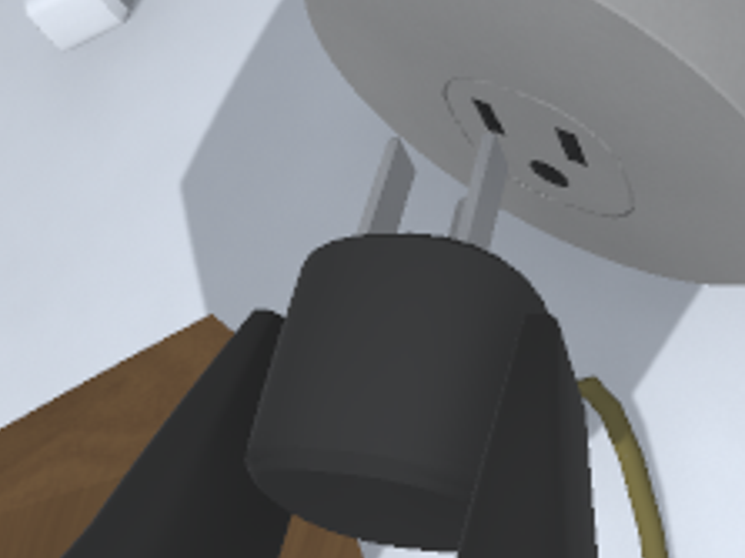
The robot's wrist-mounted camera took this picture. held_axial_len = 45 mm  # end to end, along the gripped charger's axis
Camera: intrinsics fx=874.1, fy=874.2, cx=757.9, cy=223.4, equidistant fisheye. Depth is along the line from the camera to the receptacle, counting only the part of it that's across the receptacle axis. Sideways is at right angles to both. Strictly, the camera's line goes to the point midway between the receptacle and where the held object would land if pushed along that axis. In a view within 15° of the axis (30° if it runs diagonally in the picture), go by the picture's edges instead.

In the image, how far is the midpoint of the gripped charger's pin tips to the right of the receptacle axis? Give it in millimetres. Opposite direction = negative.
-7.0

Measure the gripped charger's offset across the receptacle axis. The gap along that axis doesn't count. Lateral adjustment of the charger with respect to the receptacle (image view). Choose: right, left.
Right

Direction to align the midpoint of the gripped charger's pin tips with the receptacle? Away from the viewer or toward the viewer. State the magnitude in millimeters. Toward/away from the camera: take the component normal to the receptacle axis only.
away, 0.8 mm

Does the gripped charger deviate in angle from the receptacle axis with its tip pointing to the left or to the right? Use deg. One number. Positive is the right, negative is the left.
-13

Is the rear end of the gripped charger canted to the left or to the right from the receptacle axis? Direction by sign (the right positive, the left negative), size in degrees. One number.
13

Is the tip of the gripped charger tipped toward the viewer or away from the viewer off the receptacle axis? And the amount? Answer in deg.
away, 21°

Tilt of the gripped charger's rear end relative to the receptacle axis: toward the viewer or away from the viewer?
toward
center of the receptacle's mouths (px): (538, 152)
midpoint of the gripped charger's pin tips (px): (461, 176)
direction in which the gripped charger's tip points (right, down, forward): [0.01, -0.80, 0.60]
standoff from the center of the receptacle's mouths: 8.7 mm
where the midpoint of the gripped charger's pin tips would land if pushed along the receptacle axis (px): (494, 122)
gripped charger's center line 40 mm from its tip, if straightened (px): (306, 456)
